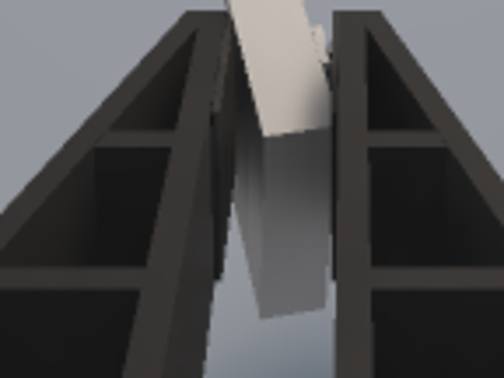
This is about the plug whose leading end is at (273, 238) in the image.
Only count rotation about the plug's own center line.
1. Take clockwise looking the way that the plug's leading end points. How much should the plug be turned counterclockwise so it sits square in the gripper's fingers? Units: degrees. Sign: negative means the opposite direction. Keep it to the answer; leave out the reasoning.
-14
